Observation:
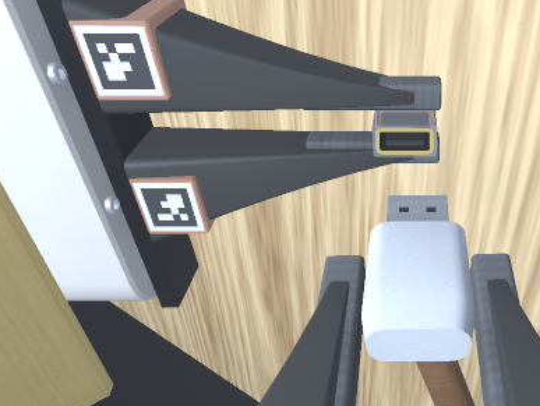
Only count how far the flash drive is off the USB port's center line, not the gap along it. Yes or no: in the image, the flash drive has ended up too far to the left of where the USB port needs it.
No

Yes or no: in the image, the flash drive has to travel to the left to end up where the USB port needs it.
Yes
